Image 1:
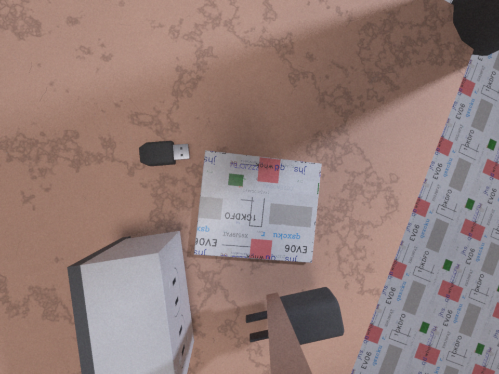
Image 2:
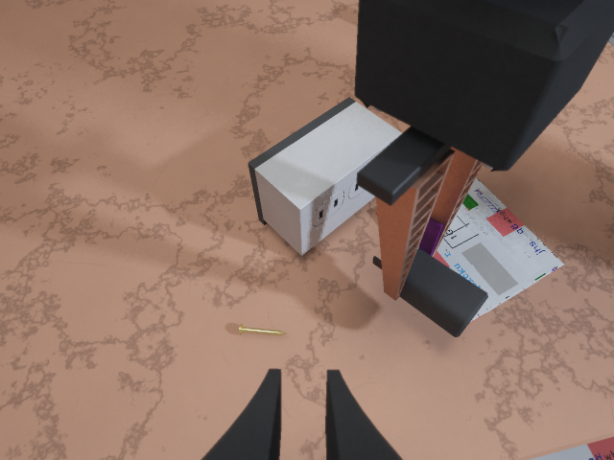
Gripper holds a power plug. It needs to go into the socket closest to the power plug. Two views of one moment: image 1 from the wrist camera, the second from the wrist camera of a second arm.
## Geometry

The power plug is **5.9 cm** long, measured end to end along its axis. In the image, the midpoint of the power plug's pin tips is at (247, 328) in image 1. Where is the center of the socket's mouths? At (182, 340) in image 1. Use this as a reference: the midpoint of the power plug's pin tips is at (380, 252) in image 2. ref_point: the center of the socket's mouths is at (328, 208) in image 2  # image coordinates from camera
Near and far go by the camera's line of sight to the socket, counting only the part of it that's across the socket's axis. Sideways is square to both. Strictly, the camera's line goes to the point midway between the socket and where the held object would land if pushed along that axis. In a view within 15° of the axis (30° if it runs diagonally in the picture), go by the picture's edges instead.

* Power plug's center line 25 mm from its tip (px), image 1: (285, 320)
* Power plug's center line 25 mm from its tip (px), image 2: (416, 277)
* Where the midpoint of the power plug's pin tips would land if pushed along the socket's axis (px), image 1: (181, 341)
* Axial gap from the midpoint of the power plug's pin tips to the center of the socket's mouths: 42 mm
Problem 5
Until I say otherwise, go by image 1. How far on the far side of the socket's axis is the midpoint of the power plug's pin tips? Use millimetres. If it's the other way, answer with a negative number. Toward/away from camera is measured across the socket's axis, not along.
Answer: -1
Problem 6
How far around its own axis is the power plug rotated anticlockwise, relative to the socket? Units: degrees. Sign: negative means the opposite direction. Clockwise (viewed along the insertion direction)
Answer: 0
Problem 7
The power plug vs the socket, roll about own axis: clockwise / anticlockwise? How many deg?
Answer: 0°
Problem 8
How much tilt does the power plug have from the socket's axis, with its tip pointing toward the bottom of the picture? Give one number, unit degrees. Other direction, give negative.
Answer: +1
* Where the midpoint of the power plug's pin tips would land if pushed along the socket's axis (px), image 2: (328, 207)
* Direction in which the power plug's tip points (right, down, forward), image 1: [-0.98, 0.20, -0.02]
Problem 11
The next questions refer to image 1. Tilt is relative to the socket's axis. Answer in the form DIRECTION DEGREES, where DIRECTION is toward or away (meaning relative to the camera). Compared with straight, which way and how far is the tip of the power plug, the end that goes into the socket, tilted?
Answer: away 6
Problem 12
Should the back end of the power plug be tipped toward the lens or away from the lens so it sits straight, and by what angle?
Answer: Away from the lens, 6°
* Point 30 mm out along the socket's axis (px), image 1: (228, 331)
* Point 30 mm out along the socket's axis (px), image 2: (364, 239)
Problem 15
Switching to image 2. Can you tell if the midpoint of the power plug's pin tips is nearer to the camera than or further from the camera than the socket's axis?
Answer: Nearer
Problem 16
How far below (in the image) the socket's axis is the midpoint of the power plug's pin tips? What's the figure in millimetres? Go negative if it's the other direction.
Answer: -1
